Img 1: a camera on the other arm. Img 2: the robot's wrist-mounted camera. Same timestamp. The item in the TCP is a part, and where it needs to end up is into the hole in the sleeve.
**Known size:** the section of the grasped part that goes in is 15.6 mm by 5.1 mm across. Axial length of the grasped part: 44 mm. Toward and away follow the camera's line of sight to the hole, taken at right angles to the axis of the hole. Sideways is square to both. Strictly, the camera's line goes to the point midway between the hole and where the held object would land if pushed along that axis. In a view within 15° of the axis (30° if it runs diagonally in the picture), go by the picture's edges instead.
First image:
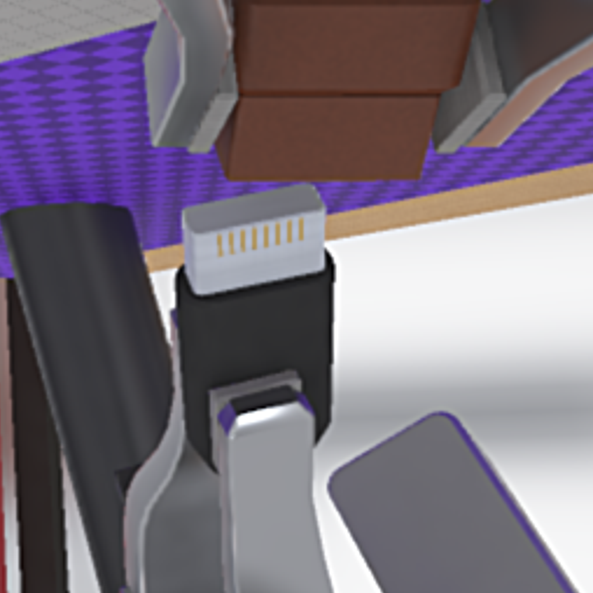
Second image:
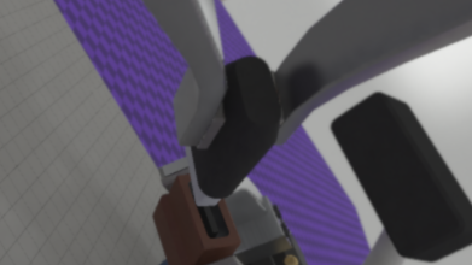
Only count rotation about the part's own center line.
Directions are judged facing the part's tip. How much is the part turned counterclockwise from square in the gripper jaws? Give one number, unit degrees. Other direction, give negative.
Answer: -3
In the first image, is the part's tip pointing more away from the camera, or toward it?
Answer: toward
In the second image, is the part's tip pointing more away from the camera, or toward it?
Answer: away
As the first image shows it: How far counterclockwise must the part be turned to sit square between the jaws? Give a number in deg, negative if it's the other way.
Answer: 3
